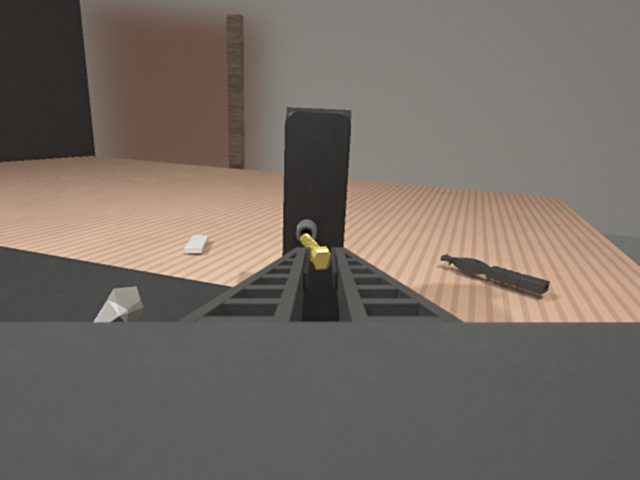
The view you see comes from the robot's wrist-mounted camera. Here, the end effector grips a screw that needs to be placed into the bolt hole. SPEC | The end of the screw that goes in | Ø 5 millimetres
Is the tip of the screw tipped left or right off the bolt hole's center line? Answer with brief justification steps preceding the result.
Tip at [305, 239]
20 mm back along its center line: [316, 253]
If it were straight, that would be at [304, 253]
The difference has a component of 12.8 px right
At about 2.53 px/mm, that's 12.8 / 2.53 = 5.1 mm
Its back end leans asin(5.1 / 20) = 15° that way, so its tip points left
Answer: Left

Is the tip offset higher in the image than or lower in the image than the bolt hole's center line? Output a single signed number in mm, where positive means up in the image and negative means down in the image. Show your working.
Tip at [305, 239], bolt hole at [306, 234]
Gap along the axis ≈ 22.1 mm
Pushed straight in, it lands at [307, 227]
Its miss has a component of 7.5 px up in the image
Scale that way ≈ 1.96 px/mm
Offset = 7.5 / 1.96 = 3.8 mm
Answer: +3.8

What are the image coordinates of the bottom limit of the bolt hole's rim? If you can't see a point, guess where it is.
[306, 240]

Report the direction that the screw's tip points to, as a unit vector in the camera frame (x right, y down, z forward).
[-0.25, -0.28, 0.93]
